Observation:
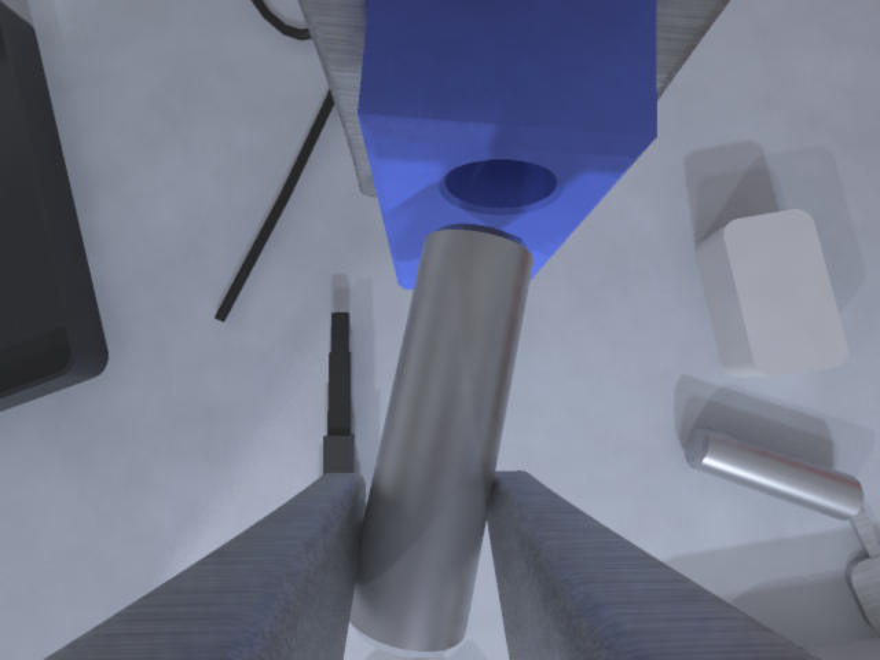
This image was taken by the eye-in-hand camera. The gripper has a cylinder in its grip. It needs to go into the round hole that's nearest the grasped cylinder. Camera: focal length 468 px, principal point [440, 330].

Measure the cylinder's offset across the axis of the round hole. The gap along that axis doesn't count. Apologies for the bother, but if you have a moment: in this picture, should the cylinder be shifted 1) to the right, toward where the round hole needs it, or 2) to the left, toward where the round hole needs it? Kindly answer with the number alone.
1
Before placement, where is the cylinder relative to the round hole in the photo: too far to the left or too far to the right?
It's too far to the left.
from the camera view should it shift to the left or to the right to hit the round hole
to the right
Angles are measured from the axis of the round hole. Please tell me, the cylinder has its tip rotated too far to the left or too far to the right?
Too far to the right.
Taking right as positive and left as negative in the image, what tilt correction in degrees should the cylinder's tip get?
-7.8°
